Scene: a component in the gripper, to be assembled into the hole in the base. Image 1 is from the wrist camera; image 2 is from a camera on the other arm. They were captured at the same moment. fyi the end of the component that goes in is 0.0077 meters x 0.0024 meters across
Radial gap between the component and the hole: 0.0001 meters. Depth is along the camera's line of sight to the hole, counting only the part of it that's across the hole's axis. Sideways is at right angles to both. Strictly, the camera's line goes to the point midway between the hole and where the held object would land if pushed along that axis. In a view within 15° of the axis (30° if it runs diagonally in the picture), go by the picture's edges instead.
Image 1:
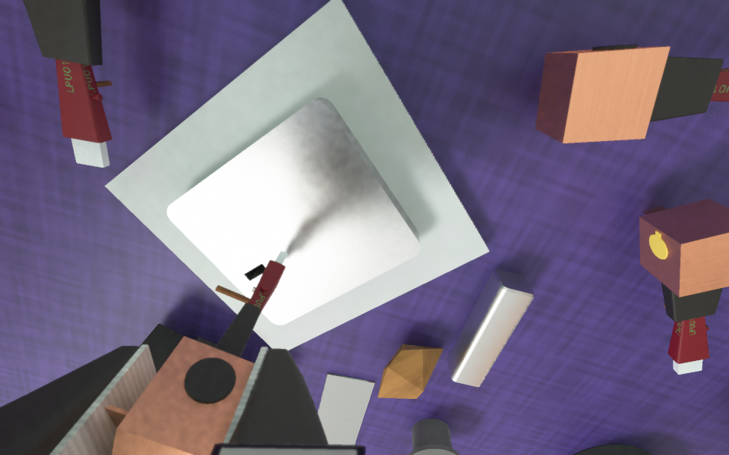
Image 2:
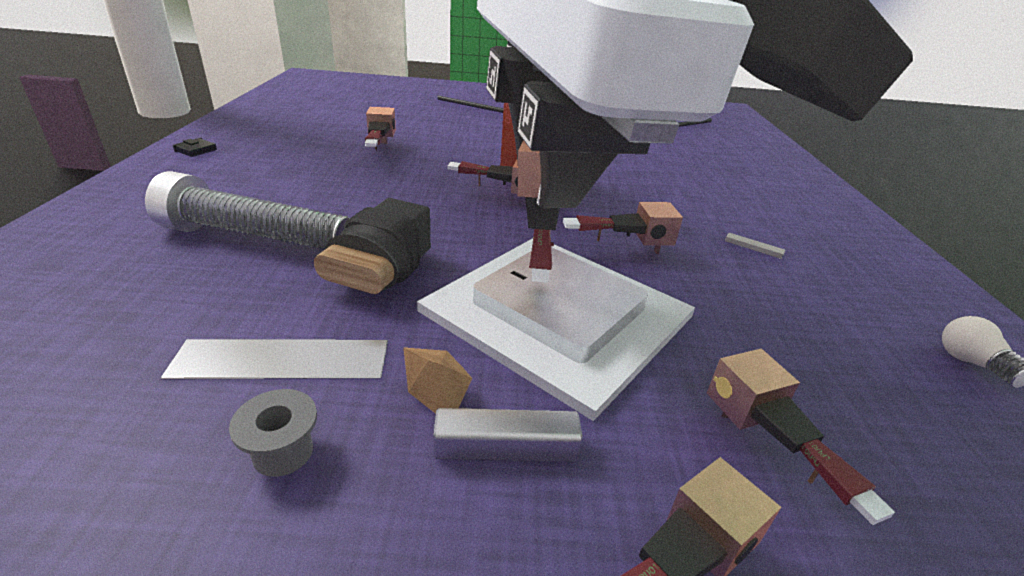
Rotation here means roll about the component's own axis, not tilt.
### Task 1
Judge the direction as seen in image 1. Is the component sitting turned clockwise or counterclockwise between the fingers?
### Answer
Clockwise
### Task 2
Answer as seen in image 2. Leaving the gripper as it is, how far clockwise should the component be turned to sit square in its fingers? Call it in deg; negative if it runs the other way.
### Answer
-24.6
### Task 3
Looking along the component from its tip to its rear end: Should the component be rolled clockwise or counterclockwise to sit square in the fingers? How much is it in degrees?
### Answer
24.6° clockwise
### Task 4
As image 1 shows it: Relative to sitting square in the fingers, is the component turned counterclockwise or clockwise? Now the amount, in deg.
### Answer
24.6° clockwise
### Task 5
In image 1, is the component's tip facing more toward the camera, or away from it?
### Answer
Away
